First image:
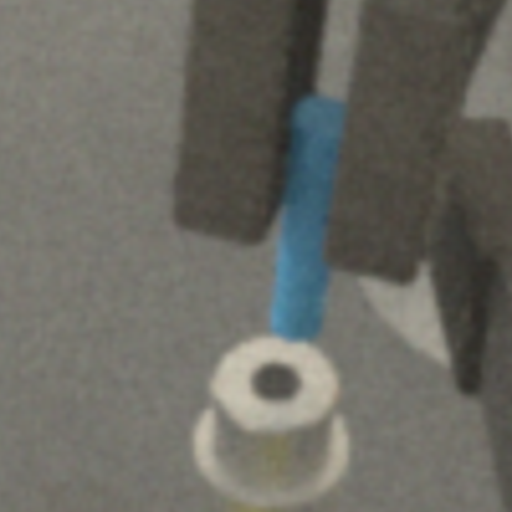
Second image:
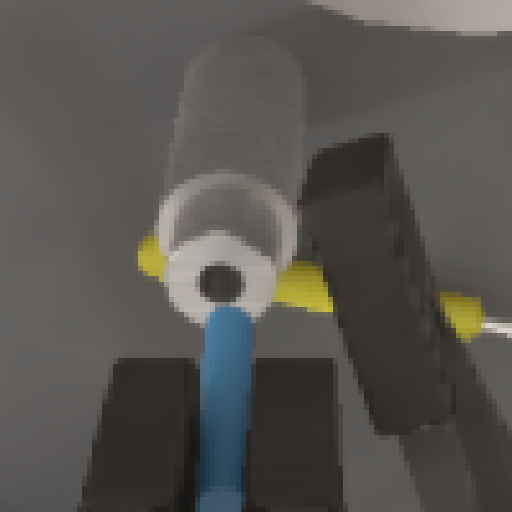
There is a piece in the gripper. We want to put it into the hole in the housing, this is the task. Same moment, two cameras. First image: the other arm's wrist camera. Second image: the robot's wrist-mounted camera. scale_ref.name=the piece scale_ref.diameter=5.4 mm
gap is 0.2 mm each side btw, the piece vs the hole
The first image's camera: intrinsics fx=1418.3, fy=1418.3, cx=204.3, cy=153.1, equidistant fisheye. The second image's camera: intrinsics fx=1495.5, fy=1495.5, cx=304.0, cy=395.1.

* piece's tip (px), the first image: (296, 323)
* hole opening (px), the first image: (275, 382)
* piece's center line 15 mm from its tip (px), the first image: (309, 226)
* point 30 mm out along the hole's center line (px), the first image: (289, 177)
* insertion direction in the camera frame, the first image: [-0.01, 0.75, 0.67]
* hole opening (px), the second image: (220, 284)
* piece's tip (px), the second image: (228, 324)
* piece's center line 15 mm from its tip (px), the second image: (226, 411)
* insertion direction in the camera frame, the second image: [0.03, -0.61, 0.79]
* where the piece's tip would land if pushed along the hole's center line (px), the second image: (233, 279)
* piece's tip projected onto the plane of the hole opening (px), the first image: (291, 380)
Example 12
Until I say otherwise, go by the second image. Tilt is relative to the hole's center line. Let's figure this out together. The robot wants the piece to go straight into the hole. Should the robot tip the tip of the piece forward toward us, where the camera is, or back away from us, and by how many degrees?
Back away from us, 2 degrees.
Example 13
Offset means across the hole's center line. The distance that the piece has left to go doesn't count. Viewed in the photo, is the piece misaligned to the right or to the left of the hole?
Right
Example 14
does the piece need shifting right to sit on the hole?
no
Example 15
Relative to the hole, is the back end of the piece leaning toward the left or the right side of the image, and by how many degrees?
Toward the right side, 3 degrees
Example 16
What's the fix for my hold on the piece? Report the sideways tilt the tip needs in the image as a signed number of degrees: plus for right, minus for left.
3°
